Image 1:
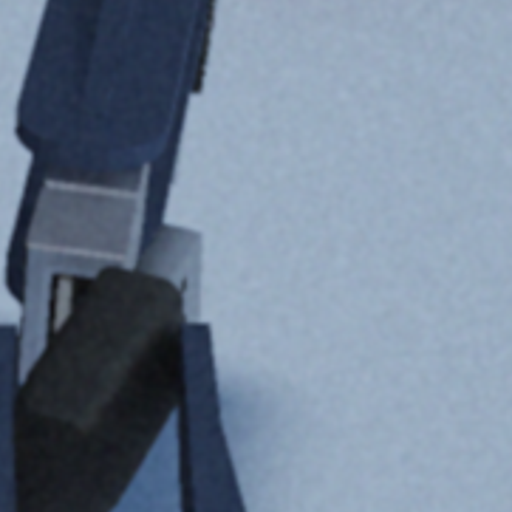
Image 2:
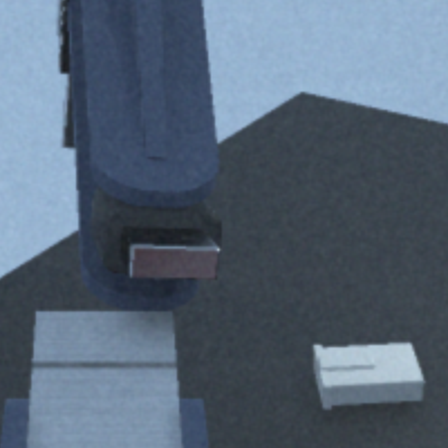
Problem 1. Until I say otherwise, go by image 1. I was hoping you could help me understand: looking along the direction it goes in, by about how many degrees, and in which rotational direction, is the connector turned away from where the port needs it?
4° counterclockwise
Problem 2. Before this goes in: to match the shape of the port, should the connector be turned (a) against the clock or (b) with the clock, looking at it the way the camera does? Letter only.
b
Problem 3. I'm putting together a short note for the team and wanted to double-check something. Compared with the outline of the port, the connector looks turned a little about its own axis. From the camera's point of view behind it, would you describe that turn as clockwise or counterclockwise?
Counterclockwise
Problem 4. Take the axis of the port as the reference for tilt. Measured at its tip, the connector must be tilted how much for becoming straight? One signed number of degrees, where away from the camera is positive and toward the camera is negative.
+7°
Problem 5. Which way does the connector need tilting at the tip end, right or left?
Left
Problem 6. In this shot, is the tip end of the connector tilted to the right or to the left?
It's tilted to the right.
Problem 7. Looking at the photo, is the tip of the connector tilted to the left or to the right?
To the right.
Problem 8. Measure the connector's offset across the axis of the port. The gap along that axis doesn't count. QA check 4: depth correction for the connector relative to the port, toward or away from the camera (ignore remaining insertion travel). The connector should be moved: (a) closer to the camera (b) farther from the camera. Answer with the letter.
b
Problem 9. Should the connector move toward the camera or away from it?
away
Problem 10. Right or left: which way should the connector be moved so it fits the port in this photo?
left
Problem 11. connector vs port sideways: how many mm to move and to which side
11.2 mm, left
